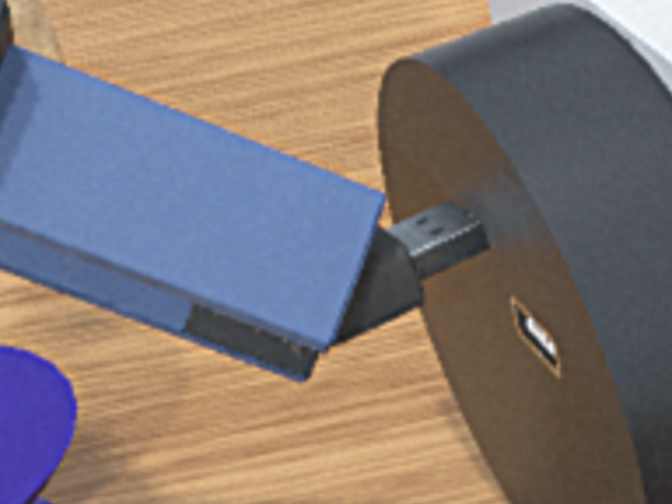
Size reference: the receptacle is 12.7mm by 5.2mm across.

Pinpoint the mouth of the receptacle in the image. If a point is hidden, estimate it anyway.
(535, 336)
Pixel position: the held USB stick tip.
(469, 224)
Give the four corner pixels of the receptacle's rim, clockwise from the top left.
(513, 300), (553, 343), (558, 373), (519, 329)
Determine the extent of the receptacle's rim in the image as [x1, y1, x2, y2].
[513, 300, 558, 373]
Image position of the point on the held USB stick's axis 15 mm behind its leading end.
(377, 267)
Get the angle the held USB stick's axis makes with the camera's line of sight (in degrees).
74 deg
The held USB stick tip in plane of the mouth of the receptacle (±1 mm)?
yes
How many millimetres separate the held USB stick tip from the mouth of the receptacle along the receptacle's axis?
0.5 mm
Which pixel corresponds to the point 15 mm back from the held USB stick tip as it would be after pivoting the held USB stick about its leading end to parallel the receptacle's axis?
(374, 261)
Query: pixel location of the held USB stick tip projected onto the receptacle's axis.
(533, 337)
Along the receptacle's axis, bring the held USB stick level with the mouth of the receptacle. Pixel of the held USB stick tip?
(472, 222)
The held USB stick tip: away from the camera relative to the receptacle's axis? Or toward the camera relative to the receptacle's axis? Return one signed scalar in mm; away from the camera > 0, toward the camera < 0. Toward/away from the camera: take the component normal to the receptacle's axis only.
8.6
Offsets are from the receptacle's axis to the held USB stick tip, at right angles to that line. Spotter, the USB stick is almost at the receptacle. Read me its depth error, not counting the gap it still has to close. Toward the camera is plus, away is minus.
-8.6 mm
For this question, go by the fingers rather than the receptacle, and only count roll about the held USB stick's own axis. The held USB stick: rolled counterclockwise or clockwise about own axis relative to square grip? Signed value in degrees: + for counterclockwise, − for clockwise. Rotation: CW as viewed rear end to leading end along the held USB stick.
-31
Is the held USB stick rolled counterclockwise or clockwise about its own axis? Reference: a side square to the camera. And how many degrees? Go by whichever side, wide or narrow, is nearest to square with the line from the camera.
clockwise, 24 deg
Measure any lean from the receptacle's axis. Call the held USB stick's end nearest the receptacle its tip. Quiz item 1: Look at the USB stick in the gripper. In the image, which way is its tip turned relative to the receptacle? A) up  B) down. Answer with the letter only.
A
